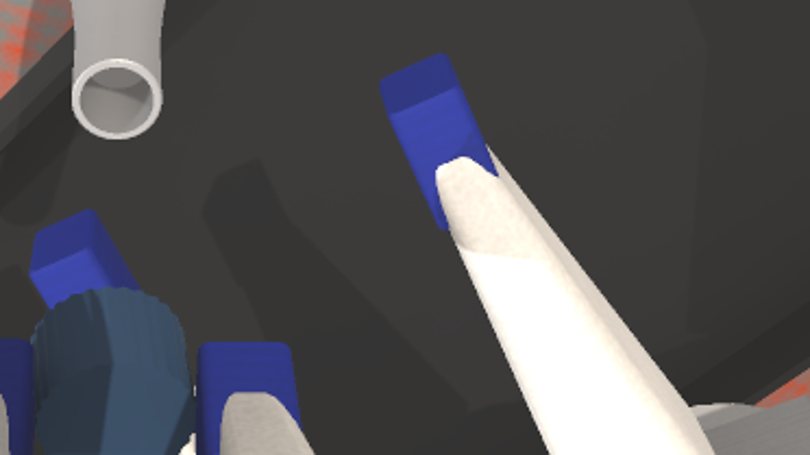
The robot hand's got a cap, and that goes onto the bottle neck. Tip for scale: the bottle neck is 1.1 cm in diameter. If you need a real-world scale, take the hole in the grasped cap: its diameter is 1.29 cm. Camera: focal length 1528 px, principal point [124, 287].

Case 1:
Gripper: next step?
Tilt the cap's tail end 5.6° left and 5.2° closer to the camera, pivoting on its leading end. Move the cap 10.8 mm closer to the camera. Then slide it straight on.
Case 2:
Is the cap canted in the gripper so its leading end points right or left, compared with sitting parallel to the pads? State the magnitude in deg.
left, 5.5°
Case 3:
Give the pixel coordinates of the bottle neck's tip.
[116, 100]
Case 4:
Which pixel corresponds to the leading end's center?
[107, 346]
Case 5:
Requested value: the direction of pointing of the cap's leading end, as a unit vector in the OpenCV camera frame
[-0.09, -0.64, 0.76]
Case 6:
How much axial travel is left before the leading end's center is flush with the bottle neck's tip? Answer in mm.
35.3 mm
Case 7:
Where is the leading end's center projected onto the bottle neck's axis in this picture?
[114, 261]
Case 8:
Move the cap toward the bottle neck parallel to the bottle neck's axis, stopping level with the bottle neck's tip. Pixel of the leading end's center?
[110, 177]
